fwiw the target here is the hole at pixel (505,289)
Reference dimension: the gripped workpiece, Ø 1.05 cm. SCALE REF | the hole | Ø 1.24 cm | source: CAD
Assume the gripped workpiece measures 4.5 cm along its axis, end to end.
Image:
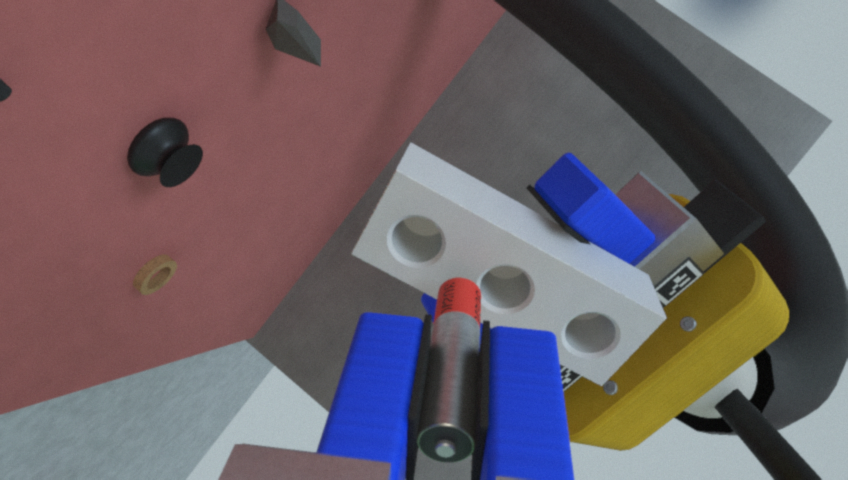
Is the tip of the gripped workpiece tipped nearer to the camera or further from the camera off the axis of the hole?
Nearer

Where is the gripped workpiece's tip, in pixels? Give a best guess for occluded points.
(459, 294)

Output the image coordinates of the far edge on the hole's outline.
(502, 310)

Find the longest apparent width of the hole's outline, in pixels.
51

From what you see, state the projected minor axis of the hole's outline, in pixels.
43

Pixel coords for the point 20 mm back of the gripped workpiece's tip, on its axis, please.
(454, 351)

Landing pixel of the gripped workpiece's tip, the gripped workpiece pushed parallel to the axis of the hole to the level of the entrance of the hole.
(460, 286)

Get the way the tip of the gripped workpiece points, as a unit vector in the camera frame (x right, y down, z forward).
[0.11, -0.53, 0.84]

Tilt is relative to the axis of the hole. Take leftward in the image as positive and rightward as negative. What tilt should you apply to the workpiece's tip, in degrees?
-2°

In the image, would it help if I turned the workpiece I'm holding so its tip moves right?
Yes
